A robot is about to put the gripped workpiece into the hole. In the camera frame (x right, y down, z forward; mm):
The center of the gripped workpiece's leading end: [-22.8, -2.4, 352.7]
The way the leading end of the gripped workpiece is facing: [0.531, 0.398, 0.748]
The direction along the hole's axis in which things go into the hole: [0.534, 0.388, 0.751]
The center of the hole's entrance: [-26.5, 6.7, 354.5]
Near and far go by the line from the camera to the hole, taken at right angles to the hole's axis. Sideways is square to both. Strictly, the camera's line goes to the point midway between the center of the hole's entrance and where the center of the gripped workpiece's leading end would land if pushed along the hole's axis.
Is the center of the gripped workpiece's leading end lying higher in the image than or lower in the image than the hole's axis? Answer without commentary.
higher

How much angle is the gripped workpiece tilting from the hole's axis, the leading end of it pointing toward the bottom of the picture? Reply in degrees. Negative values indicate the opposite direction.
+1

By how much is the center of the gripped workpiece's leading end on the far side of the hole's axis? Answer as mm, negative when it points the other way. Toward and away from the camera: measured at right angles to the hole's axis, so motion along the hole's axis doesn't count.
0
